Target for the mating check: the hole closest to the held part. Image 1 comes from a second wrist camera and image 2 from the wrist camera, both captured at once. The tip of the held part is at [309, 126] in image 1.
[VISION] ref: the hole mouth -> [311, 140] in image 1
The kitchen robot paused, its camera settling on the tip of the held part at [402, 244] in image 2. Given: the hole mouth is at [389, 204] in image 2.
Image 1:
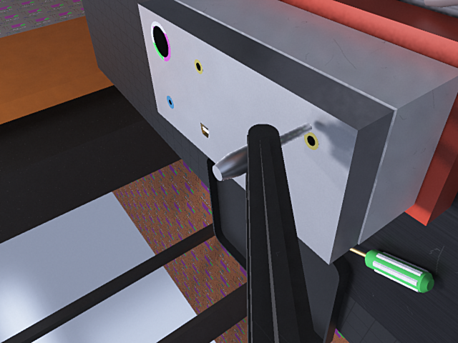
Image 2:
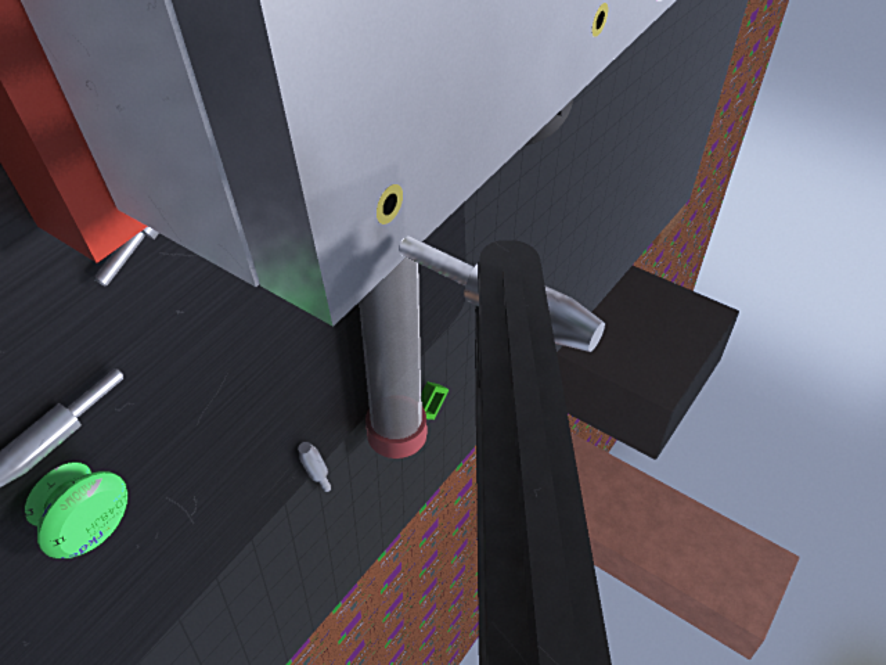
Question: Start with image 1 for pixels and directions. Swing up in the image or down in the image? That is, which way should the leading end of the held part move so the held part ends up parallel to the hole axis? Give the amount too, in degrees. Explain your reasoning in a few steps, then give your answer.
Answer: Leading end at [309, 126]
30 mm back along its center line: [248, 157]
If it were straight, that would be at [248, 157]
The difference has a component of 0.0 px up in the image
At about 2.81 px/mm, that's 0.0 / 2.81 = 0.0 mm
Its back end leans asin(0.0 / 30) = 0° that way
Final answer: 0°
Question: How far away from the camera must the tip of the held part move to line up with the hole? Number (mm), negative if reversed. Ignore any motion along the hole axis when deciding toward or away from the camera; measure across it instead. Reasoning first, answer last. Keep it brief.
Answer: Image 1: leading end at [309, 126], hole at [311, 140]
Image 2: leading end at [402, 244], hole at [389, 204]
Let g be the gap along the axis, d the offset away from image 1's camera, and s the offset downward in image 1
s ≈ -5.3 mm
In image 1 it looks -1.8 mm out along the axis: 0.8 g + 0.6 d + 0.01 s = -1.8
In image 2 it looks 6.2 mm across the axis (down is positive): -1.0 d + 0.1 s = 6.2
Solving: g = 2.9 mm, d = -6.7 mm
Final answer: 6.7
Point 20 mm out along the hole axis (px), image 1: [273, 160]
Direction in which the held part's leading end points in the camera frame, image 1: [0.81, -0.41, 0.42]
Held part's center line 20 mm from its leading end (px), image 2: [486, 284]
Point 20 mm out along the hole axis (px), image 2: [475, 243]
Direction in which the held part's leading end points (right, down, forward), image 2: [-0.81, -0.42, 0.41]
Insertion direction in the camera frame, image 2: [-0.81, -0.42, 0.41]
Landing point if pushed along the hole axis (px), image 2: [391, 239]
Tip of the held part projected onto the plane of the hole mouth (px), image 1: [314, 124]
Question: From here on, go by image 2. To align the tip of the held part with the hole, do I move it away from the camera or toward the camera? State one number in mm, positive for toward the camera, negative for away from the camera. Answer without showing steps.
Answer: 6.1
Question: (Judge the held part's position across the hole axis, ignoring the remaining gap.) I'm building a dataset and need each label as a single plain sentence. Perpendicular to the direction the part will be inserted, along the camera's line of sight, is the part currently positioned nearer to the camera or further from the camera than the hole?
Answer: It is positioned further from the camera.
